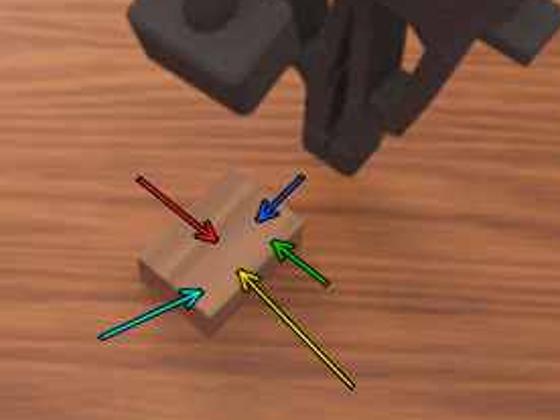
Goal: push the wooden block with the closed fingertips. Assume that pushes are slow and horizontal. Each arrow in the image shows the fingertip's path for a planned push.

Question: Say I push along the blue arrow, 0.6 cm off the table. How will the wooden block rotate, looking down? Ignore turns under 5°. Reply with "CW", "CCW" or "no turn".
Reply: no turn
